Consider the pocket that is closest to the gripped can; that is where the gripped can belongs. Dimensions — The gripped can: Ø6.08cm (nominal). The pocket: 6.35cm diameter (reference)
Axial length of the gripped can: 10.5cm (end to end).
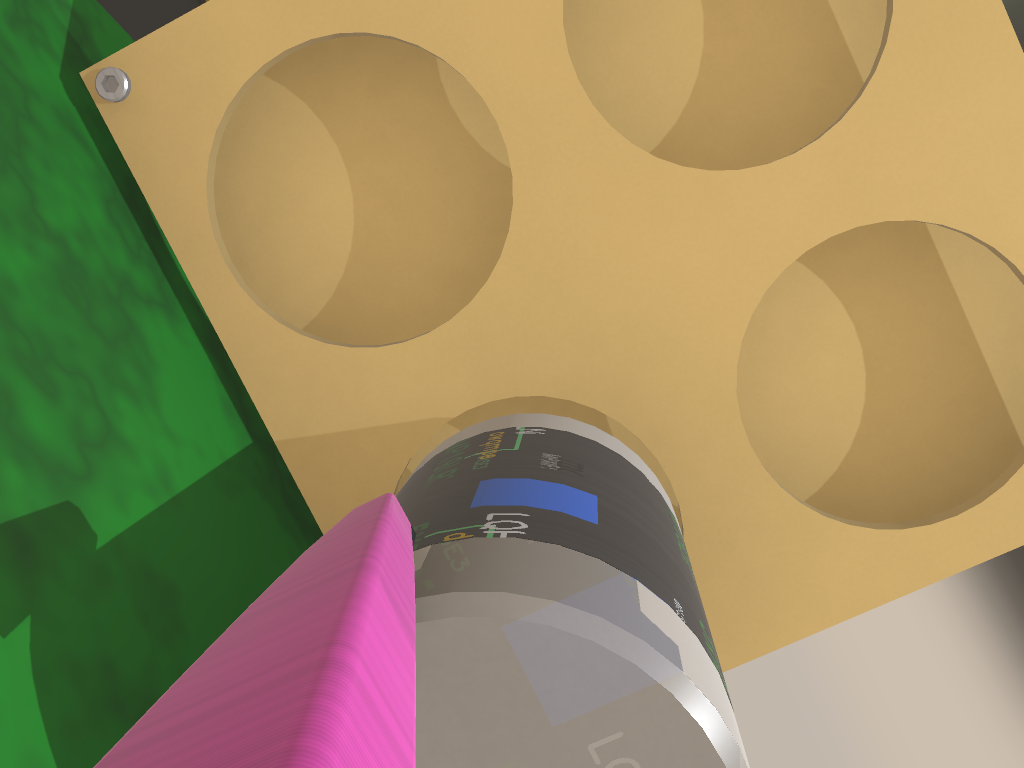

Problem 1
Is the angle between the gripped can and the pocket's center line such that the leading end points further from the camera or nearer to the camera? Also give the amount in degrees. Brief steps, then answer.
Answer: If it were straight, the gripped can would be seen about 19° from end-on
It's seen about 19° from end-on
Its back end leans 19 - 19 = 0°
Answer: 0 degrees
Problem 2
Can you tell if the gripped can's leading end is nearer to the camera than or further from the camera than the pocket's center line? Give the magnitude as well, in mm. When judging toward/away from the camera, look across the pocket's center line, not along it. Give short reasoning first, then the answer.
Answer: Leading end at [533, 556], pocket at [533, 542]
Gap along the axis ≈ 7.5 mm
Pushed straight in, it lands at [535, 544]
Its miss has a component of 2.0 px further from the camera
Scale that way ≈ 4.51 px/mm
Offset = 2.0 / 4.51 = 0.4 mm
Answer: Further, 0.4 mm
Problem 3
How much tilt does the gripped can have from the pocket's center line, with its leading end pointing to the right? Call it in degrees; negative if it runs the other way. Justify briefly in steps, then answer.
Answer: Leading end at [533, 556]
50 mm back along its center line: [517, 656]
If it were straight, that would be at [517, 656]
The difference has a component of 0.0 px to the left
At about 6.28 px/mm, that's 0.0 / 6.28 = 0.0 mm
Its back end leans asin(0.0 / 50) = 0° that way
Answer: 0
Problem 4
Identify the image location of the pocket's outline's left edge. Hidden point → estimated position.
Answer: [387, 518]
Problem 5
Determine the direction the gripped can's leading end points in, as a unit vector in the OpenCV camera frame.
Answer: [0.07, -0.16, 0.98]
